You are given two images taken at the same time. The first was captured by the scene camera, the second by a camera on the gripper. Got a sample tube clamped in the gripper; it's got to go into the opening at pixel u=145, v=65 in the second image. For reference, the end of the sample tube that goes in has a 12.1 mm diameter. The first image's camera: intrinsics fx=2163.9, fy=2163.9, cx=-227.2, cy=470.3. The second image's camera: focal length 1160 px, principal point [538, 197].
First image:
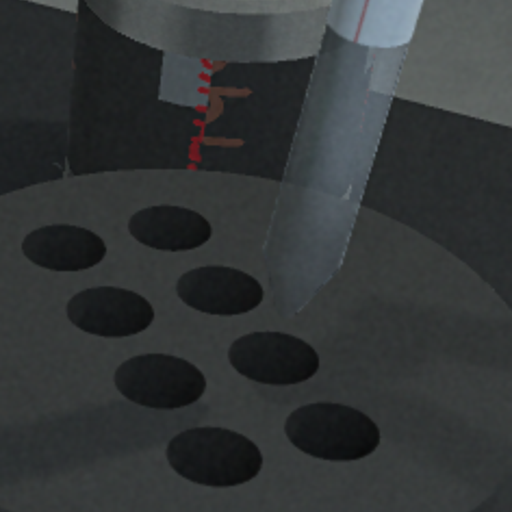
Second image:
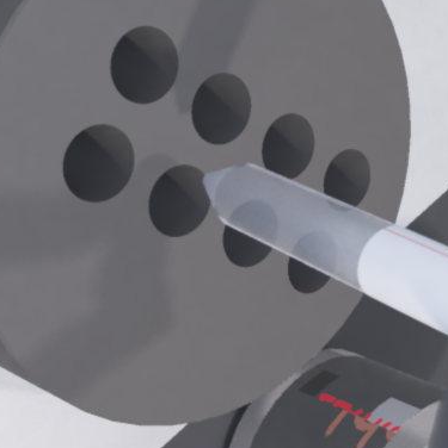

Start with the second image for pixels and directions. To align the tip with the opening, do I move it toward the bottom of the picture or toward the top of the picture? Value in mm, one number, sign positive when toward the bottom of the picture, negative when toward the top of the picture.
-18.0
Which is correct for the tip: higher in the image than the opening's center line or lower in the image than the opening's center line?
lower
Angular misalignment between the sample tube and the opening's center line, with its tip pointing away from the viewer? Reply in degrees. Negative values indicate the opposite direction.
3
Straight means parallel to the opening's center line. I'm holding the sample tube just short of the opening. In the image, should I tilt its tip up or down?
Down
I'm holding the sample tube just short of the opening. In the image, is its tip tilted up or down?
Up
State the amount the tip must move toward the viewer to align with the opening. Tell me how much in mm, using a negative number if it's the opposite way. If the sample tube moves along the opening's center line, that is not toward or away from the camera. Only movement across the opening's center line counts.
8.5
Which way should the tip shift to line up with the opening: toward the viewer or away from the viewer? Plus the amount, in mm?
8.5 mm toward
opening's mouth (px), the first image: [214, 456]
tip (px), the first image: [285, 312]
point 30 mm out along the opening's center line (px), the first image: [236, 300]
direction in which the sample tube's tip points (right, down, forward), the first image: [-0.08, 0.76, 0.65]
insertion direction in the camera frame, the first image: [0.02, 0.77, 0.64]
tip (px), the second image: [209, 180]
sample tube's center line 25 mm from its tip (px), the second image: [289, 217]
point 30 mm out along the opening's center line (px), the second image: [247, 88]
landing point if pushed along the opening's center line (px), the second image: [157, 164]
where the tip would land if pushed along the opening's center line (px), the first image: [272, 393]
